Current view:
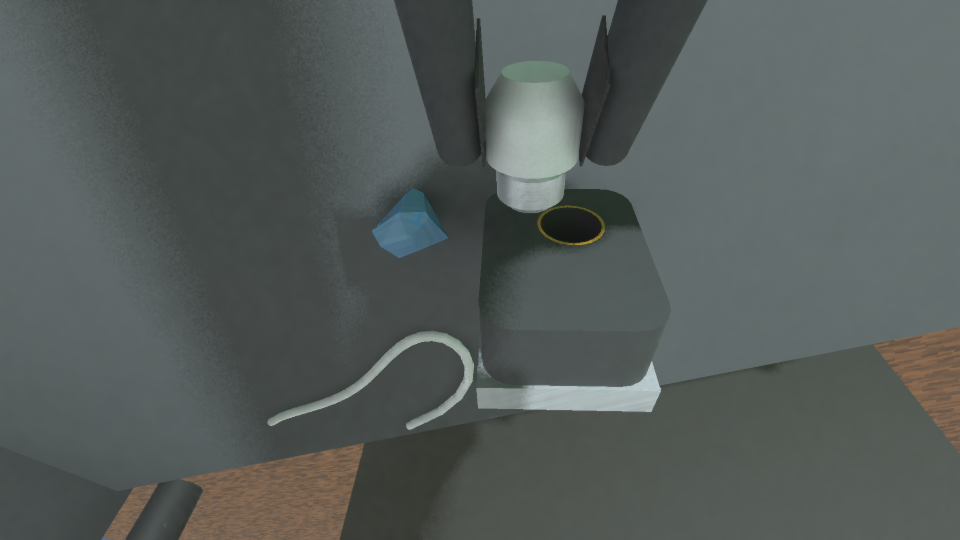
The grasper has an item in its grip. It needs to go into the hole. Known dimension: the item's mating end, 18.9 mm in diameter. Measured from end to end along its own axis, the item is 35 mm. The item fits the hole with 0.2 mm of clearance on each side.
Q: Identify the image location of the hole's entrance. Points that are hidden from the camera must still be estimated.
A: [570, 224]
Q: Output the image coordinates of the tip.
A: [529, 200]
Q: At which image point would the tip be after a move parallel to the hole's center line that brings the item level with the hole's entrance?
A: [528, 234]
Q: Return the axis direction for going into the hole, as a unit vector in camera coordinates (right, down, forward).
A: [0.03, 0.73, 0.68]
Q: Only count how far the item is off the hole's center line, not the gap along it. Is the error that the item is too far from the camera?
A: No
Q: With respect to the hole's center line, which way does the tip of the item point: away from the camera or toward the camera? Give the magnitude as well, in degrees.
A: 0°
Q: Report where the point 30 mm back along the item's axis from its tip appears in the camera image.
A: [534, 93]
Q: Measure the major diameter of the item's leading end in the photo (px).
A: 46 px
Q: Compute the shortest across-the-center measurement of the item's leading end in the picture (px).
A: 25 px
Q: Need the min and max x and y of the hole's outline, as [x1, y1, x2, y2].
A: [540, 207, 601, 243]
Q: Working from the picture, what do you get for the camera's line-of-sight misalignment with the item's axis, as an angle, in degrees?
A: 57°
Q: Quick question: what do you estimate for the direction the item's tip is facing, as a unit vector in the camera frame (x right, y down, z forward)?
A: [0.03, 0.73, 0.68]
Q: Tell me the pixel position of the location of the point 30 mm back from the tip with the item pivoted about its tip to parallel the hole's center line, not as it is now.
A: [534, 93]
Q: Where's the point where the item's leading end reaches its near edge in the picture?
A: [527, 213]
